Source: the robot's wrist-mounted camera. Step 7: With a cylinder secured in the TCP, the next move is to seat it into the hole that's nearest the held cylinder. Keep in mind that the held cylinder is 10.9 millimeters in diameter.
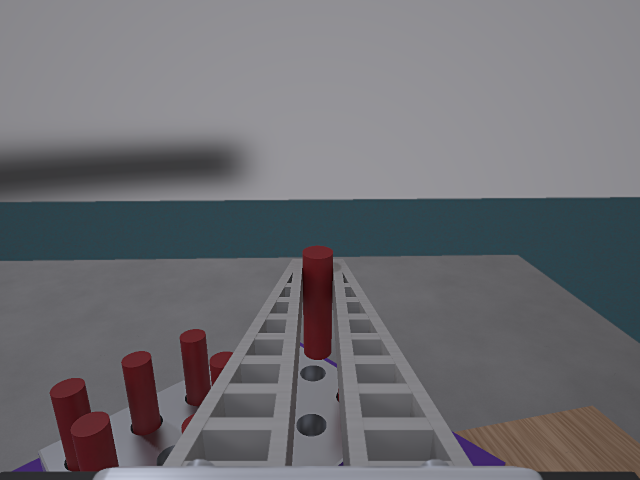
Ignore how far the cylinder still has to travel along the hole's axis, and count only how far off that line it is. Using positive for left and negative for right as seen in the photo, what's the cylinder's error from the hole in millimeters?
-2.6 mm
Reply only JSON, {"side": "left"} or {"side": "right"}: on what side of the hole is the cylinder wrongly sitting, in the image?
{"side": "right"}
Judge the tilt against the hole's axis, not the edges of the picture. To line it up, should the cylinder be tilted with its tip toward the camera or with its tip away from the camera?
Tilt it 5.0° with its tip toward the camera.
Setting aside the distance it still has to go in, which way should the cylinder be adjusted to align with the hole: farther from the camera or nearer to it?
Nearer
